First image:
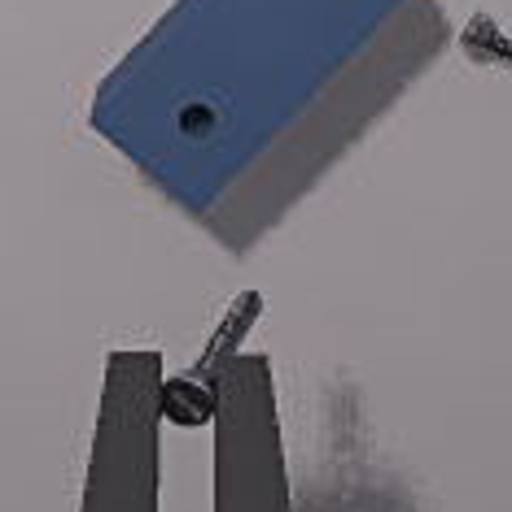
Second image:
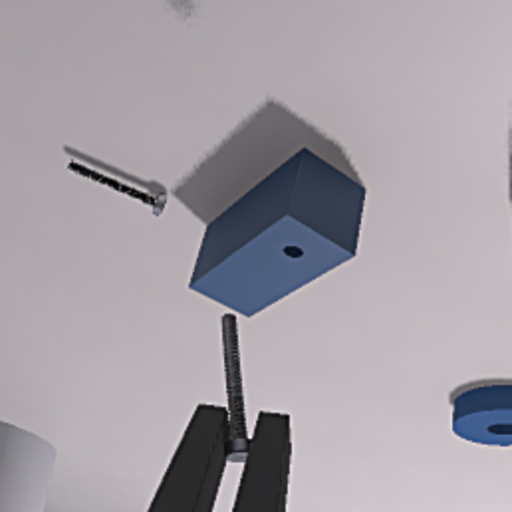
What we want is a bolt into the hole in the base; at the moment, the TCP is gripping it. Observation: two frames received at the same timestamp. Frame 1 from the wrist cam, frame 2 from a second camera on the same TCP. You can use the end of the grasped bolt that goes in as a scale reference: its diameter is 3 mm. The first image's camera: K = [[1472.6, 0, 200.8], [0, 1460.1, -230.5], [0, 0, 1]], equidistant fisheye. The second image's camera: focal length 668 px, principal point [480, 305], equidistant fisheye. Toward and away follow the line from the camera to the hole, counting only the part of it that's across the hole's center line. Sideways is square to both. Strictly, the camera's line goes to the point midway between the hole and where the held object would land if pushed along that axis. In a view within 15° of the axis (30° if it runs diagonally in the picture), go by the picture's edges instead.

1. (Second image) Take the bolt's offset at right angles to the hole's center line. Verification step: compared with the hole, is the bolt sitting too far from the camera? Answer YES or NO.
NO
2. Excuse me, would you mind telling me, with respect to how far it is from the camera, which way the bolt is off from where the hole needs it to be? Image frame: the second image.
Too near the camera
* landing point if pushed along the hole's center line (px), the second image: [256, 208]
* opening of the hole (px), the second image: [293, 251]
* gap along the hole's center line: 25.0 mm
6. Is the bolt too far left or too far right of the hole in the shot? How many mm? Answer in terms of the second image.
Left, 9.6 mm
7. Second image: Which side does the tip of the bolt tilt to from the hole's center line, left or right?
left
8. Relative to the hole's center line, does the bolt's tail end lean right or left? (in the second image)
right
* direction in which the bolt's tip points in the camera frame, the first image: [0.27, -0.05, 0.96]
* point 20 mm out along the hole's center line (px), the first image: [196, 170]
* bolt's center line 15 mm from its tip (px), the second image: [235, 392]
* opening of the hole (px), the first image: [196, 120]
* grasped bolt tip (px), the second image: [228, 316]
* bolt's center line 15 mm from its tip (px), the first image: [216, 355]
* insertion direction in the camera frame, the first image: [0.00, -0.05, 1.00]
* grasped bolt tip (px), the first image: [251, 300]
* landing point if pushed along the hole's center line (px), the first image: [245, 224]
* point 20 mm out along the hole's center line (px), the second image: [276, 333]
